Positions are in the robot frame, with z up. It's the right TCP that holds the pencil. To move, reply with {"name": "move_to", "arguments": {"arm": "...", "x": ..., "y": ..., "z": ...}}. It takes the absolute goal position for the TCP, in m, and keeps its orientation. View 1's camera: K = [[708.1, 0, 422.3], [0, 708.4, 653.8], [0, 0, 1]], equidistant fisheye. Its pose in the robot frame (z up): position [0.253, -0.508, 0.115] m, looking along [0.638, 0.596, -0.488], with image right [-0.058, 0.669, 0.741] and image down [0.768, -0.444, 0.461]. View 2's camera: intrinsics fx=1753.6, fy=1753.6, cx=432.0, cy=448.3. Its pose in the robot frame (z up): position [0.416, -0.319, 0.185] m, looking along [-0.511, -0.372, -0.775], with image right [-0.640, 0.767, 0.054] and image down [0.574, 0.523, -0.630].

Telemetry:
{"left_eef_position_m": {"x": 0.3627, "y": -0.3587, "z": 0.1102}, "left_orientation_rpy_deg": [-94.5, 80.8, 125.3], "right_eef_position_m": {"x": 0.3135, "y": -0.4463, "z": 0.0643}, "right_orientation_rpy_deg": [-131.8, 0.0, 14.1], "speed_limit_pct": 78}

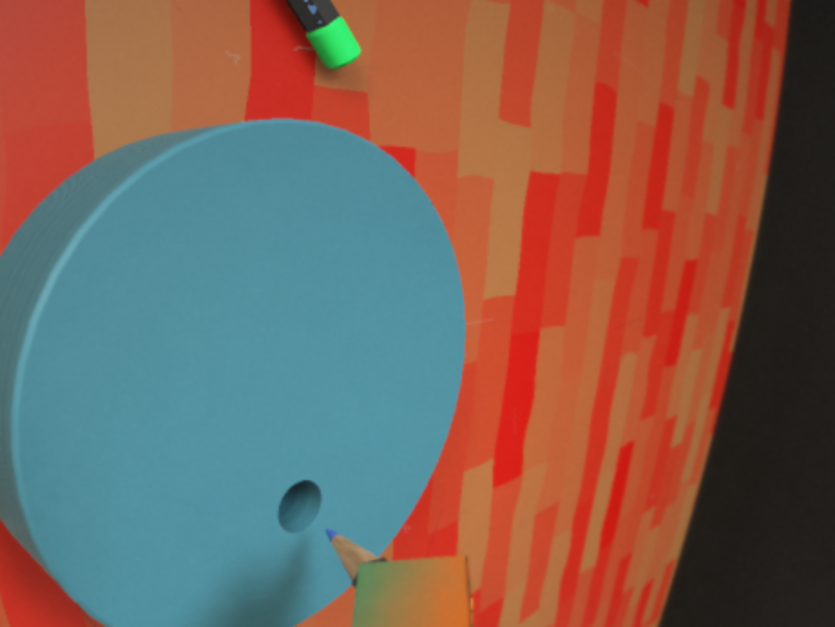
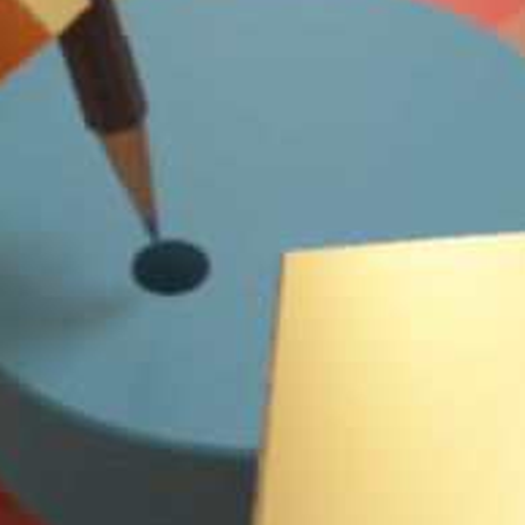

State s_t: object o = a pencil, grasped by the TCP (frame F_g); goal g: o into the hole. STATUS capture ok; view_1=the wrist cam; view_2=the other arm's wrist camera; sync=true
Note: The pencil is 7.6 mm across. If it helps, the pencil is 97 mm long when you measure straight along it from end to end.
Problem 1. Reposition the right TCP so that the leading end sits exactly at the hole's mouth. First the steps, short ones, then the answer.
Now at {"x": 0.3135, "y": -0.4463, "z": 0.0643}
Move by {"x": -0.0025, "y": -0.0008, "z": -0.0062}
x: 0.3135 - 0.0025 = 0.3110
y: -0.4463 - 0.0008 = -0.4471
z: 0.0643 - 0.0062 = 0.0581
=> {"name": "move_to", "arguments": {"arm": "right", "x": 0.3110, "y": -0.4471, "z": 0.0581}}
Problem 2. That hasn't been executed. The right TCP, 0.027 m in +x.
{"name": "move_to", "arguments": {"arm": "right", "x": 0.3405, "y": -0.4463, "z": 0.0643}}
